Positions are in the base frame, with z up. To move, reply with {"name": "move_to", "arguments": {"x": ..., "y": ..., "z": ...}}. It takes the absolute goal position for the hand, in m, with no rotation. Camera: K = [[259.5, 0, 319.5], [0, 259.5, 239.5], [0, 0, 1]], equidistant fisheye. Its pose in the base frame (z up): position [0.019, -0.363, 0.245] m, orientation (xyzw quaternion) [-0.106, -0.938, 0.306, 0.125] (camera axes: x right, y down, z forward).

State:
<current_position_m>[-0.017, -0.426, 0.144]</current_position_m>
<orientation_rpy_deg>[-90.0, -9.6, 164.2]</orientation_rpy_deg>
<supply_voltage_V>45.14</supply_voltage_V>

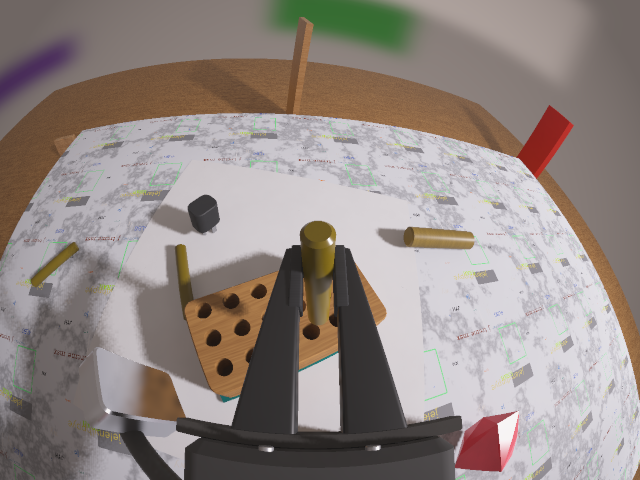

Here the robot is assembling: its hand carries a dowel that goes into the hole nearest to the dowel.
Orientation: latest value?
[-90.0, -9.6, 164.2]
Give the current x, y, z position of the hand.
[-0.017, -0.426, 0.144]
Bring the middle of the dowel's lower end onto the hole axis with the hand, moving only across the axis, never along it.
{"name": "move_to", "arguments": {"x": -0.017, "y": -0.426, "z": 0.144}}
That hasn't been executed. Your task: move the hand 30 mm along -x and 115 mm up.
{"name": "move_to", "arguments": {"x": -0.047, "y": -0.426, "z": 0.259}}
